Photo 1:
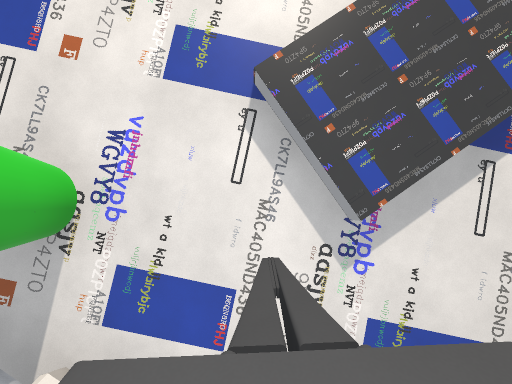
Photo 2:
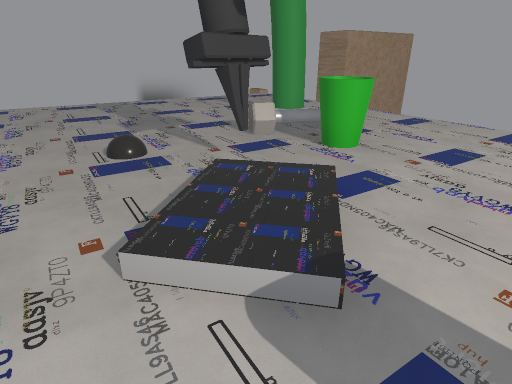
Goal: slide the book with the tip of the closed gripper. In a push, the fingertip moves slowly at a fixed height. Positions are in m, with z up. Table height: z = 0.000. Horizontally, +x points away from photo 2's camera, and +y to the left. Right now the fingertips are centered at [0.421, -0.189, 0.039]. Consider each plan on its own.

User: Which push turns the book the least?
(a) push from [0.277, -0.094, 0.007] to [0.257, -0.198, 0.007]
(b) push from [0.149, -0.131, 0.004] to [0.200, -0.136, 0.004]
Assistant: (a)

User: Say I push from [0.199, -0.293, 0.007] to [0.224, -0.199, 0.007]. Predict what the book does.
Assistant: It slides, and turns clockwise by about 25° (seen from above).

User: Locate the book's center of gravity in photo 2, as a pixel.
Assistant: [257, 207]

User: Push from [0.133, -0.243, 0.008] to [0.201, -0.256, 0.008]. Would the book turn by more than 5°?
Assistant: Yes.

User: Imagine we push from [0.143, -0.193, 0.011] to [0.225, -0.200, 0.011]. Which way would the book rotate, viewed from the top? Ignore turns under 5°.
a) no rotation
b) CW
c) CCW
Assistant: a

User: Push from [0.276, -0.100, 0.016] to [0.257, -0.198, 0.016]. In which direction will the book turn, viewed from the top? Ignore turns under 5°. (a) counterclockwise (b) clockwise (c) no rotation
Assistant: c

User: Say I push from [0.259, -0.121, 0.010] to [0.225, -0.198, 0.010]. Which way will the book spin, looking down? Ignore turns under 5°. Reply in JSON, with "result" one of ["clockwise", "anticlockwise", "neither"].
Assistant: {"result": "anticlockwise"}

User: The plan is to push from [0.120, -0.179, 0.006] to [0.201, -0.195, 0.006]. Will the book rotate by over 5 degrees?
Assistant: No.

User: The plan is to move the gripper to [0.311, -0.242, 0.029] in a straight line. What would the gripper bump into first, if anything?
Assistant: Nothing

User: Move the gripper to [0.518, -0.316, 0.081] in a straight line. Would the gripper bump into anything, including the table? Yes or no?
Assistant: Yes
